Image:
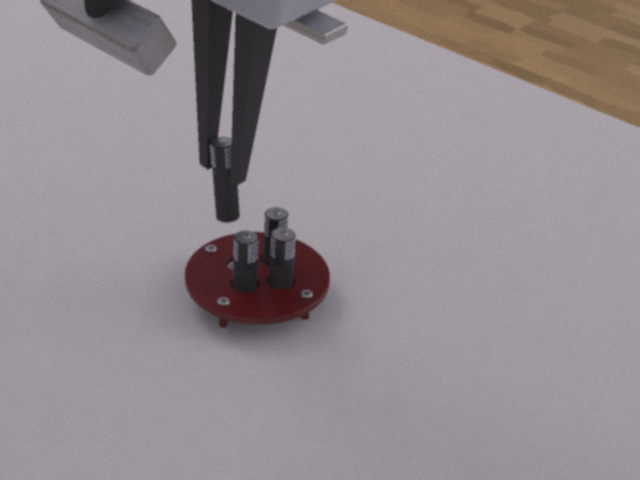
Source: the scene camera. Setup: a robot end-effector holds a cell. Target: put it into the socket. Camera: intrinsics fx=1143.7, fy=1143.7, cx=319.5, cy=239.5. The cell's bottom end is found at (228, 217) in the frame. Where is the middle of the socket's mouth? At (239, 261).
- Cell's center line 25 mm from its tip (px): (225, 180)
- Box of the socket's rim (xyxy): [227, 254, 251, 268]
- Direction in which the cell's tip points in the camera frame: [0.02, 0.85, 0.53]
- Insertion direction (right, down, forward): [-0.06, 0.82, 0.57]
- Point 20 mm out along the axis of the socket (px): (239, 234)
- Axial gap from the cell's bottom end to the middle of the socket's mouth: 0.0322 m
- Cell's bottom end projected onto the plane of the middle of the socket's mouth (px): (227, 260)
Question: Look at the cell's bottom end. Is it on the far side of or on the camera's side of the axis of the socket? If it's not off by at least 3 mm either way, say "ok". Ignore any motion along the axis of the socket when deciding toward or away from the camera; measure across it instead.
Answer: ok
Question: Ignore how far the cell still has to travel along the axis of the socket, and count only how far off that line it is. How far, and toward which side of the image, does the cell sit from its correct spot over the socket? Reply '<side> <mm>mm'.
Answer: left 7.2mm
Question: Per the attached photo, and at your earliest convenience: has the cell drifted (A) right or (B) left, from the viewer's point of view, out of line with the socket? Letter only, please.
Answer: B
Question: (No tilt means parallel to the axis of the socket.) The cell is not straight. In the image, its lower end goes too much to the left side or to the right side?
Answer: right
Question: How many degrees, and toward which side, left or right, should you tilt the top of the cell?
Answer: 4 degrees, right
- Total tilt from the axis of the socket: 6°
